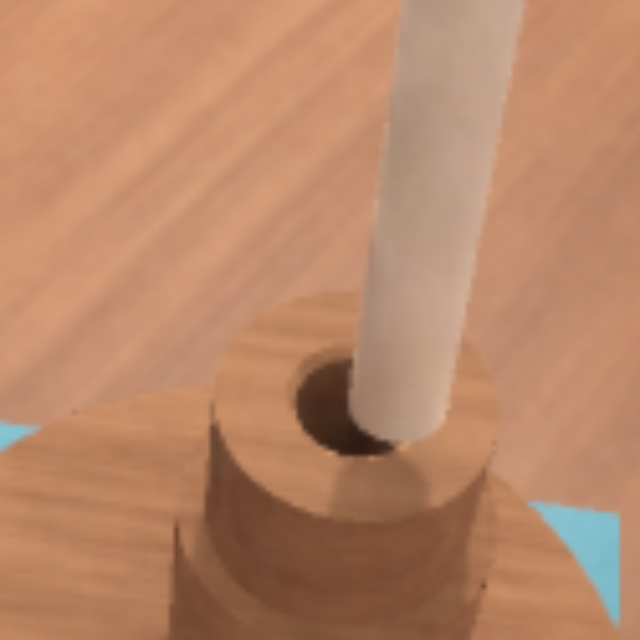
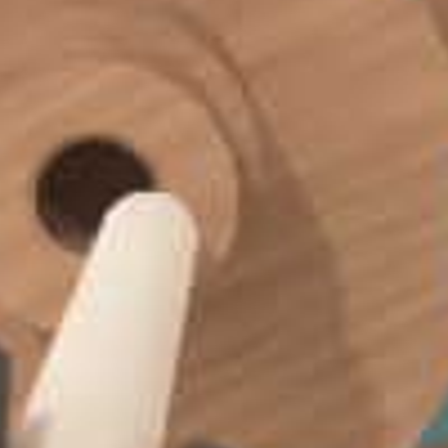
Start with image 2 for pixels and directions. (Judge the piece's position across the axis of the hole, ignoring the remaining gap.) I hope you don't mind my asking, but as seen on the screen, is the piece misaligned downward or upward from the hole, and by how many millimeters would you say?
Downward, 1.7 mm
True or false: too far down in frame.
True
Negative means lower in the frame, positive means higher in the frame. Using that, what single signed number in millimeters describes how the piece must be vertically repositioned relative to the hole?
+1.7 mm
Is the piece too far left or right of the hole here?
right
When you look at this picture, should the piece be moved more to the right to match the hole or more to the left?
left
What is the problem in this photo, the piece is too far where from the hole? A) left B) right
B
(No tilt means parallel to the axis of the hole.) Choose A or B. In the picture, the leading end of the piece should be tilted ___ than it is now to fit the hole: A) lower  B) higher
B
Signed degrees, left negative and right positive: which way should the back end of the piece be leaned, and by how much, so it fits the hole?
+3°
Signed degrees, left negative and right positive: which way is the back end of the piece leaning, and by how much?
-3°
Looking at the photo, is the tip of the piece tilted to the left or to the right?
To the right.
